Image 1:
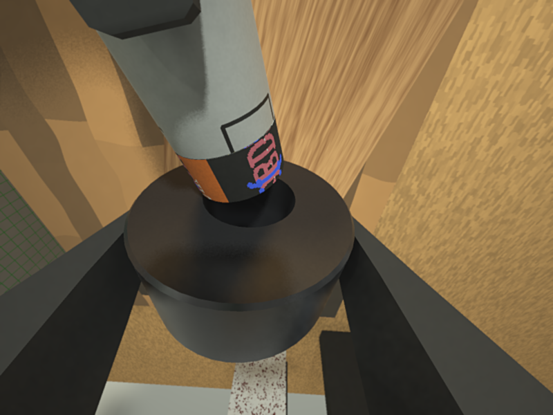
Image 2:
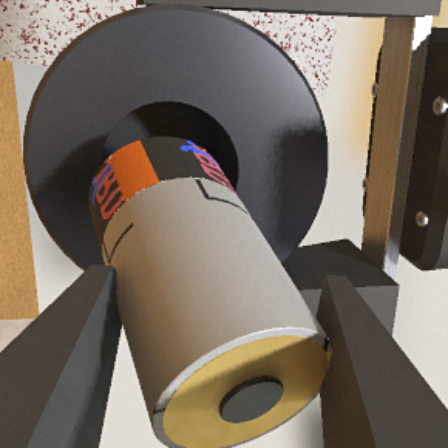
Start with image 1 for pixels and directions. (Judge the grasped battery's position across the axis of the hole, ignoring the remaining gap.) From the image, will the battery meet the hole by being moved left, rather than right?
No
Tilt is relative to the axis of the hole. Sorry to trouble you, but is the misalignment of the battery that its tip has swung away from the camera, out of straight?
Yes
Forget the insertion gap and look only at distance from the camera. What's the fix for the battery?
Move it toward the camera.
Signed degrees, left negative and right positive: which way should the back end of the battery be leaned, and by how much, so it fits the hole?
+17°
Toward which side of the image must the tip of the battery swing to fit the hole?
Left
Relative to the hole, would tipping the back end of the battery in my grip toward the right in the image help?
Yes
